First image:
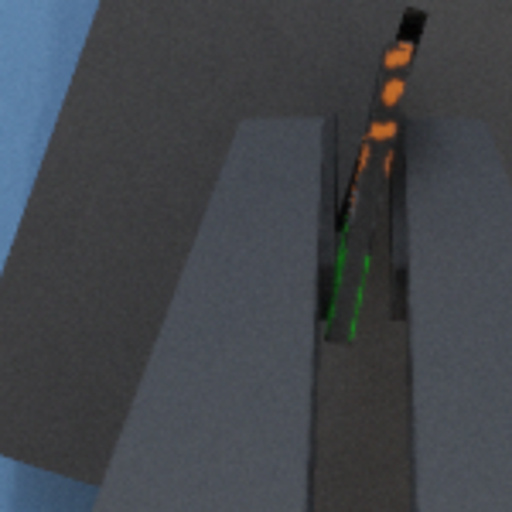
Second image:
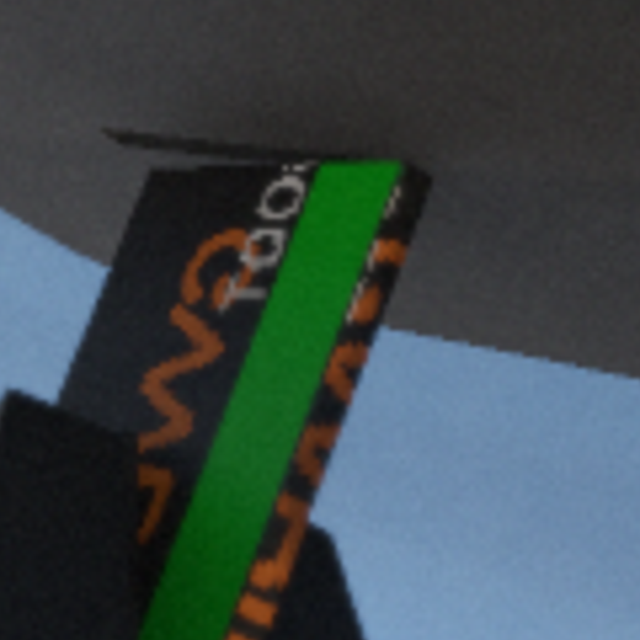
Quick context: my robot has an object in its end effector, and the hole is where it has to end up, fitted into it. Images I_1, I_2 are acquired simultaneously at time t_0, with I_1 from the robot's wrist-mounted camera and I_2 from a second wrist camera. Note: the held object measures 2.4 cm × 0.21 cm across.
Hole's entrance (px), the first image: x=381, y=120
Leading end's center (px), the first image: x=367, y=168
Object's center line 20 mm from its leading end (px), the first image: x=368, y=181
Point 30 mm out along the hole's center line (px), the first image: x=393, y=107
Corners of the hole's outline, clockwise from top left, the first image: x=406, y=5, x=428, y=13, x=356, y=237, x=333, y=230
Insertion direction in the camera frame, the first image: [-0.06, 0.13, 0.99]
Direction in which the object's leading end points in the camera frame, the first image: [-0.04, 0.08, 1.00]
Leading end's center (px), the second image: x=281, y=171
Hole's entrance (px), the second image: x=231, y=151
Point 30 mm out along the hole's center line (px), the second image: x=23, y=626
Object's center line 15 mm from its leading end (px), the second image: x=186, y=414
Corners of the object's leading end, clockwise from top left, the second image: x=151, y=166, x=407, y=159, x=434, y=177, x=176, y=181
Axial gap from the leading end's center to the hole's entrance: 0.09 cm
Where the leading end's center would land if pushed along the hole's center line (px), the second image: x=287, y=156
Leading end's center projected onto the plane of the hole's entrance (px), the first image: x=367, y=168

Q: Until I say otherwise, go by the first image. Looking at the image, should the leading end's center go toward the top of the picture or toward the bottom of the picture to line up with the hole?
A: Up

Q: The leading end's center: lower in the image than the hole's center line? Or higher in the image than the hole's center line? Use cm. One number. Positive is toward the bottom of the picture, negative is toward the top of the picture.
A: 0.50

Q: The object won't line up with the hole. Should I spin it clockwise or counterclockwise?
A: Spin it 6° clockwise.

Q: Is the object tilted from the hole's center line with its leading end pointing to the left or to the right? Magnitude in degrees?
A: Right, 1 degree

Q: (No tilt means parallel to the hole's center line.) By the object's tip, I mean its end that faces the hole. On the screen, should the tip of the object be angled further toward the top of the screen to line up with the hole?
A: No

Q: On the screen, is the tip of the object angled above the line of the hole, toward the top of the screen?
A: Yes

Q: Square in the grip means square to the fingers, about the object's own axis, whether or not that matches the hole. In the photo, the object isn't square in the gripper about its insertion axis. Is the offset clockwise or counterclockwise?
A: Clockwise

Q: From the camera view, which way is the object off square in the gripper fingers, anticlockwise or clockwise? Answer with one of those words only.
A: clockwise

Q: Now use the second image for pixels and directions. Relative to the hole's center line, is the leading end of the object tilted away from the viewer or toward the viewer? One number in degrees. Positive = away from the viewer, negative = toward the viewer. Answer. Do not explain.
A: 2

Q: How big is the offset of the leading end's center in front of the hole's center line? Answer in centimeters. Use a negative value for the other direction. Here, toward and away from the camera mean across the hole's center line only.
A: 0.41
